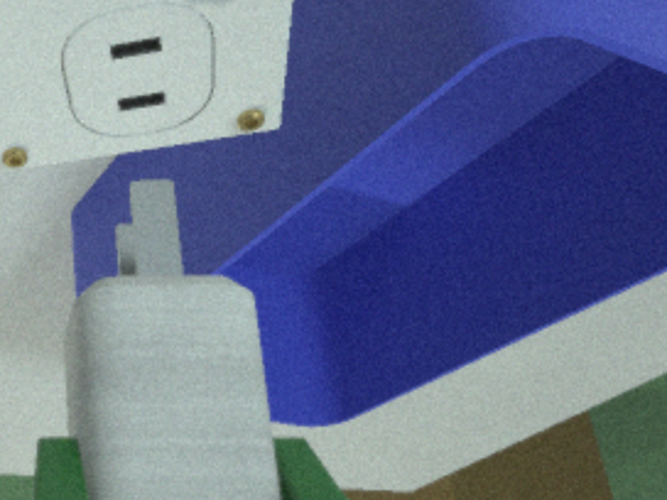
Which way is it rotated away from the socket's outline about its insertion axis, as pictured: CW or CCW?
CW

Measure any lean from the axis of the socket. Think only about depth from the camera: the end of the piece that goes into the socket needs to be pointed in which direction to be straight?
Away from the camera

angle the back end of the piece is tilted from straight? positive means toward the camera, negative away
-4°

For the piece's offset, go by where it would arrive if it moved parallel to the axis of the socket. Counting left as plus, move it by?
-1.4 mm

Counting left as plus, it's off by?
1.4 mm

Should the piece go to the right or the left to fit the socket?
It should go to the right.
